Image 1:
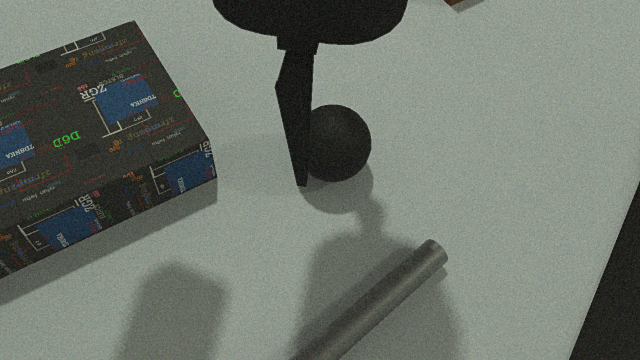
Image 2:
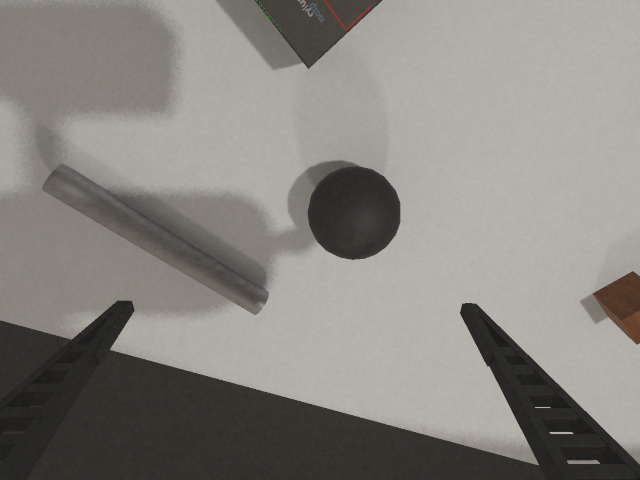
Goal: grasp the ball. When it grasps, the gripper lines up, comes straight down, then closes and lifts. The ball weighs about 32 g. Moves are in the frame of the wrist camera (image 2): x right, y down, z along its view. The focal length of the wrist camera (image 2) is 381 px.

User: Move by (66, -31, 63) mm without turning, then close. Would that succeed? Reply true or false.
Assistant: false

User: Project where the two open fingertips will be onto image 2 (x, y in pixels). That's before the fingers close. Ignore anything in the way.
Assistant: (334, 219) and (548, 222)

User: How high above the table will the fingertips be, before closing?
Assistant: 33 mm

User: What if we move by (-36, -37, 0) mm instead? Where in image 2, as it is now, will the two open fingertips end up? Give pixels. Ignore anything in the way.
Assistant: (18, 187) and (347, 192)

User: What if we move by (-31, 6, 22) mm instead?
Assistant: (77, 310) and (356, 312)

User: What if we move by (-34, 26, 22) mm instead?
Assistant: (71, 365) and (350, 366)

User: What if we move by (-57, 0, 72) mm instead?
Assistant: (89, 281) and (295, 282)

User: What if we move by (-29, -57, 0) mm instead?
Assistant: (42, 123) and (371, 129)

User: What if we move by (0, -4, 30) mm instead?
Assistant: (171, 281) and (432, 283)
